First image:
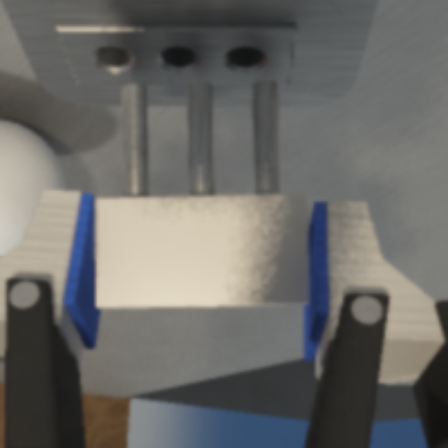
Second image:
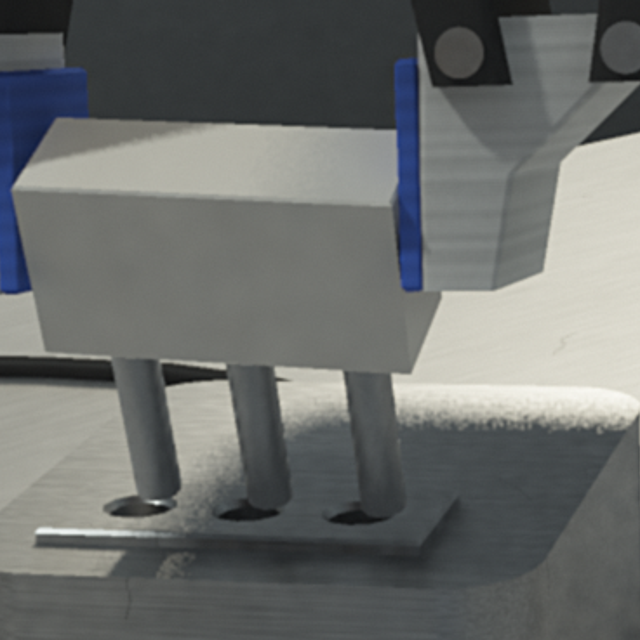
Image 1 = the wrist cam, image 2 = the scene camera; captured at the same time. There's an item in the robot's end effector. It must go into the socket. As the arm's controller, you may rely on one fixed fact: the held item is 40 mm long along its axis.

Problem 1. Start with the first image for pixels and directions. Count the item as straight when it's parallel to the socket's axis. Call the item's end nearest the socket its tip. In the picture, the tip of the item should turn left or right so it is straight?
right
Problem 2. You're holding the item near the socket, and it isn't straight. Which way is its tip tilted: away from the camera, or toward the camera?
toward
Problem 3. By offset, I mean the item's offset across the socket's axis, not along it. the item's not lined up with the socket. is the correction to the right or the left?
to the left
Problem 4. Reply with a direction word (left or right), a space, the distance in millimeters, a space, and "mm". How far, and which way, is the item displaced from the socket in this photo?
right 4.0 mm
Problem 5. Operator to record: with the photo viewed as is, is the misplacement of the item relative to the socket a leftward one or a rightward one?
Rightward
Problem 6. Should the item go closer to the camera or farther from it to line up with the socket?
Closer
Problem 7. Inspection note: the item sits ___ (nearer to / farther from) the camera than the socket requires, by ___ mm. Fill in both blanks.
Farther from, 3.4 mm
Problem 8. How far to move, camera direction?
3.4 mm toward the camera.
